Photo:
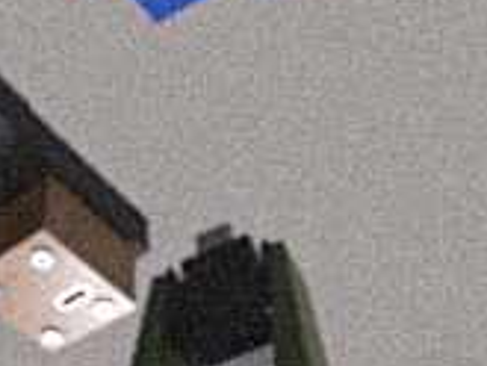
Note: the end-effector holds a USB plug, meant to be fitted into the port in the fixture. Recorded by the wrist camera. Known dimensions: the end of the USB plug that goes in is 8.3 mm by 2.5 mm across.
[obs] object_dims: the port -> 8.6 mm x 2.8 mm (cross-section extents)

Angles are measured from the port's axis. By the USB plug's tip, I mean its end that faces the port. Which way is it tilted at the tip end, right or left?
left

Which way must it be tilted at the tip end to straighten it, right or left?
right

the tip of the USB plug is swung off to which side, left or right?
left

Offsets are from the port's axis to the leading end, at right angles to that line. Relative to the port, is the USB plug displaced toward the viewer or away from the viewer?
Toward the viewer

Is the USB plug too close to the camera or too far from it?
Too close

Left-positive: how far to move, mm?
31 mm

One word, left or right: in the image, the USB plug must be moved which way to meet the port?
left
